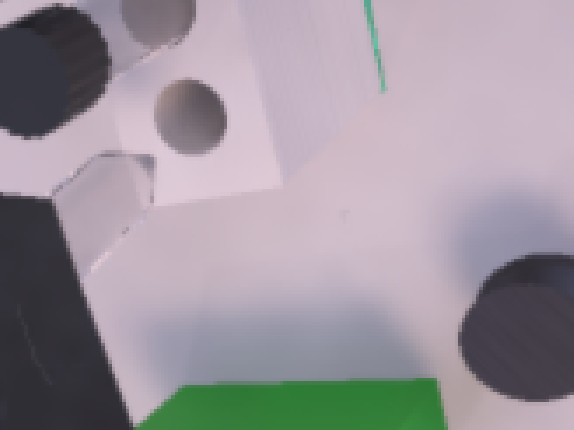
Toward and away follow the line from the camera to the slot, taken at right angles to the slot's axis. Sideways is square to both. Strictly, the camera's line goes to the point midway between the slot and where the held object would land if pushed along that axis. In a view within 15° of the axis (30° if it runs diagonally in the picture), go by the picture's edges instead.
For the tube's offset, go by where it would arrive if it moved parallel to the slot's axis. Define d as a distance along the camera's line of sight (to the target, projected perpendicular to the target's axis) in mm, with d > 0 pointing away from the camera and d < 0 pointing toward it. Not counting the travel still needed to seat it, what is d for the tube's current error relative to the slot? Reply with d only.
3.6
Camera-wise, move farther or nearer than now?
Nearer
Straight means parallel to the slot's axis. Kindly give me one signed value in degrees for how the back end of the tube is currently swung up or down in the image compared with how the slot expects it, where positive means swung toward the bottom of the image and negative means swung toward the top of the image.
+2°
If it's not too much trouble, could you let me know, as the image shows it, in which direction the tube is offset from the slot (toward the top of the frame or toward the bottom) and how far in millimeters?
Toward the bottom of the frame, 1.8 mm
